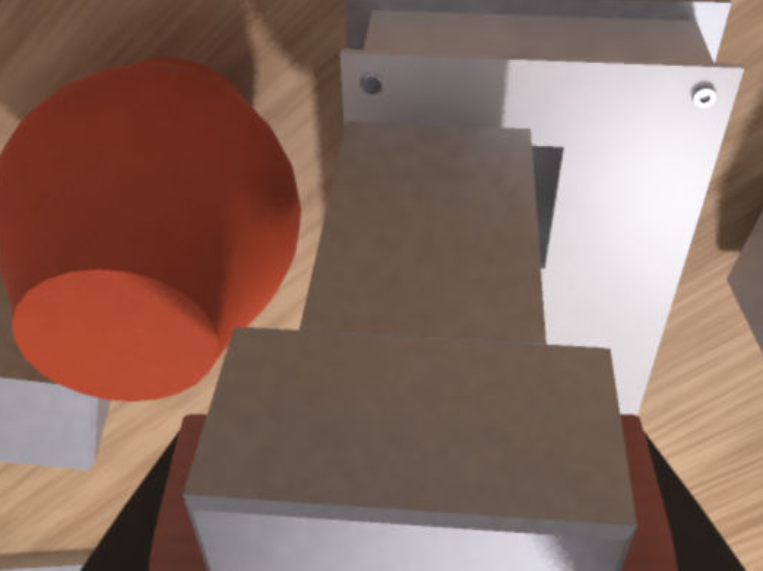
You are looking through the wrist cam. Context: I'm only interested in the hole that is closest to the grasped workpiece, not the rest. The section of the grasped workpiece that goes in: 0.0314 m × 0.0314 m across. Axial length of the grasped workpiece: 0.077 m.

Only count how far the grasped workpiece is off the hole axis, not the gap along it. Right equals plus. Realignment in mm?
7 mm
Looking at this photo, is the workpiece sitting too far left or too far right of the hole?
It's sitting too far left.
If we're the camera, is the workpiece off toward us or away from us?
toward us
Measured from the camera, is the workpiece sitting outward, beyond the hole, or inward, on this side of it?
Inward
